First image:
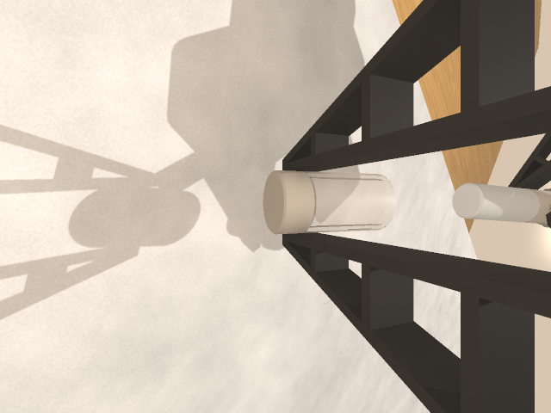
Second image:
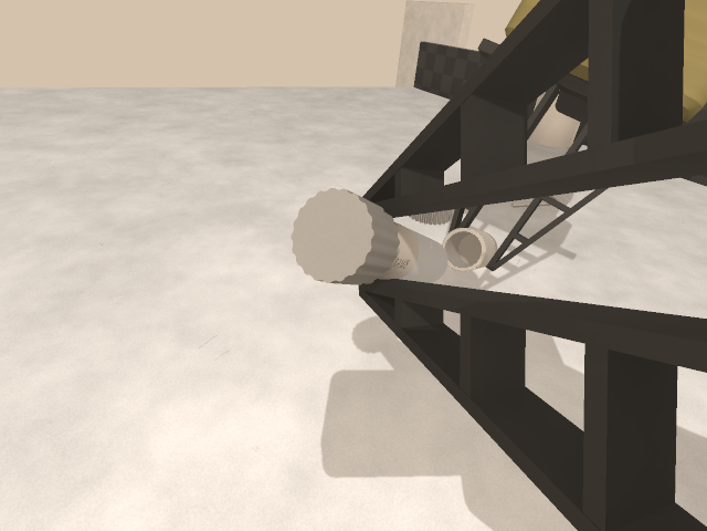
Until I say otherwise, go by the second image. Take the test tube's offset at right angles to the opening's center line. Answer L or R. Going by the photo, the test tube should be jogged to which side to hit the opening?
R

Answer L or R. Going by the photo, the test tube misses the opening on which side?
L

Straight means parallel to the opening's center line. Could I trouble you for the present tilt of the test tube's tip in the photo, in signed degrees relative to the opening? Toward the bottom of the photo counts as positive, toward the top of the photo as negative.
+6°

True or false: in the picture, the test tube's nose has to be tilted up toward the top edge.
True

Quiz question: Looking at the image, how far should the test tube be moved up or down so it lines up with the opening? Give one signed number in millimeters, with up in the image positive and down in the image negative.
+4 mm

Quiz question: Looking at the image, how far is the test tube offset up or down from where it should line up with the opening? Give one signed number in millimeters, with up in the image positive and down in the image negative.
-4 mm
